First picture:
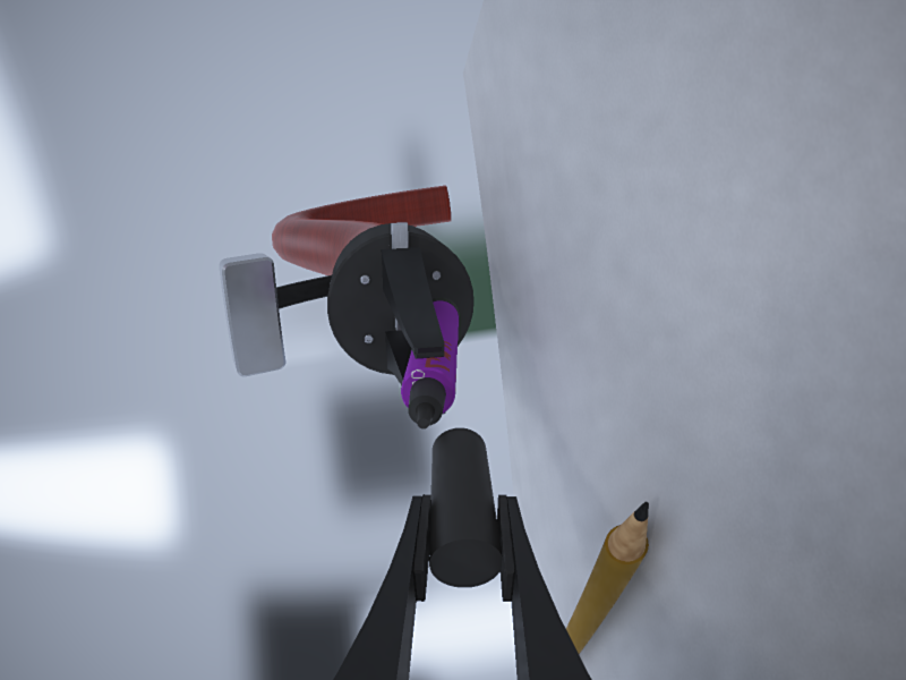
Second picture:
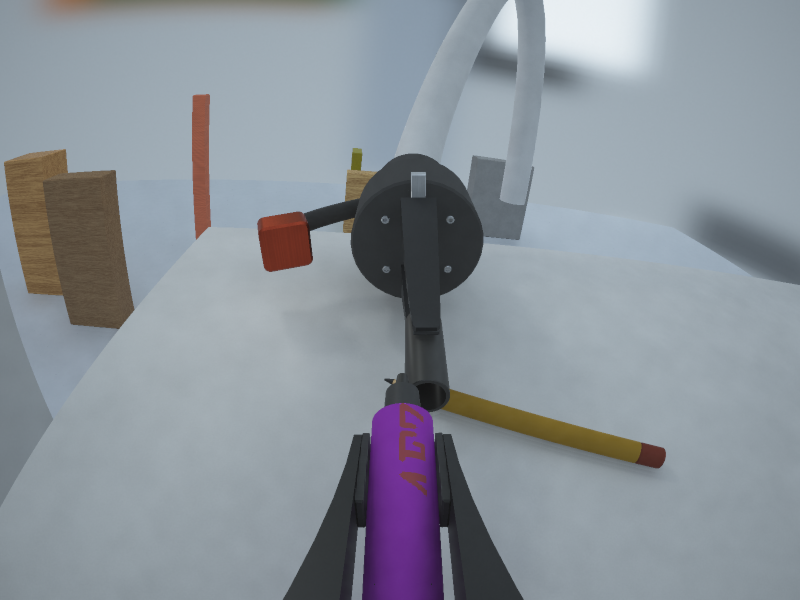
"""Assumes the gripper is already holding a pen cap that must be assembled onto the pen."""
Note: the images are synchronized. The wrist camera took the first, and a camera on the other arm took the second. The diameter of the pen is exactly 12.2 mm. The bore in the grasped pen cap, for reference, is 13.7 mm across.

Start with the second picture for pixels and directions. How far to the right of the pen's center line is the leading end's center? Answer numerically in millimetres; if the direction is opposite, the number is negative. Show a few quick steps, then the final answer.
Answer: Leading end at (427, 397), pen at (402, 376)
Gap along the axis ≈ 0.5 mm
Pushed straight on, it lands at (427, 398)
Its miss has a component of 24.4 px to the right
Scale that way ≈ 2.84 px/mm
Offset = 24.4 / 2.84 = 8.6 mm
Answer: +8.6

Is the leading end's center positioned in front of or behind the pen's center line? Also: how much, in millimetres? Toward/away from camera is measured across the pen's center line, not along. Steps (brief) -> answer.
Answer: The second picture: leading end at (427, 397), pen at (402, 376)
The first picture: leading end at (459, 450), pen at (423, 423)
Let g be the gap along the axis, d the offset away from the second picture's camera, and s the offset to the right in the second picture
s ≈ 8.6 mm
In the second picture it looks -7.5 mm out along the axis: 0.69 g - 0.73 d + 0.03 s = -7.5
In the first picture it looks 12.2 mm across the axis (right is positive): 0.99 d + 0.13 s = 12.2
Solving: g = 0.6 mm, d = 11.2 mm
Answer: 11.2 mm behind

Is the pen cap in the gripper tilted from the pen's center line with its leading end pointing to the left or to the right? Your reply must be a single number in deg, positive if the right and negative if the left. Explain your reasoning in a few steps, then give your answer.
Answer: Leading end at (427, 397)
30 mm back along its center line: (424, 347)
If it were straight, that would be at (423, 345)
The difference has a component of 0.8 px to the right
At about 2.39 px/mm, that's 0.8 / 2.39 = 0.3 mm
Its rear end leans asin(0.3 / 30) = 1° that way, so its leading end points to the left
Answer: -1

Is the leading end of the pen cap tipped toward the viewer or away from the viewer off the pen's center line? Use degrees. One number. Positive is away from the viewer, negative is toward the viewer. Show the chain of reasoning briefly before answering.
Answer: Leading end at (427, 397)
30 mm back along its center line: (424, 347)
If it were straight, that would be at (423, 345)
The difference has a component of 2.6 px away from the viewer
At about 1.85 px/mm, that's 2.6 / 1.85 = 1.4 mm
Its rear end leans asin(1.4 / 30) = 3° that way, so its leading end points toward the viewer
Answer: -3
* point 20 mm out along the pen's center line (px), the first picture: (417, 460)
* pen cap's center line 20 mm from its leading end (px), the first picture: (461, 490)
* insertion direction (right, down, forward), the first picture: [0.02, -0.34, 0.94]
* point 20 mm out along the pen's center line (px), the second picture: (402, 340)
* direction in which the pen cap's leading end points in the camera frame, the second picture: [-0.01, 0.50, -0.86]
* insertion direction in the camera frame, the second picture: [0.00, 0.54, -0.84]
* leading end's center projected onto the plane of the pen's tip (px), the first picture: (459, 449)

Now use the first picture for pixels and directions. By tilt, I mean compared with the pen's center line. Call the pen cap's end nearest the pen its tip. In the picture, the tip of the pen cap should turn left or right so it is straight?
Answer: right

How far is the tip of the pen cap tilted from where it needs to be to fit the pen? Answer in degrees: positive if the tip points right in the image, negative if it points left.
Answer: -3°
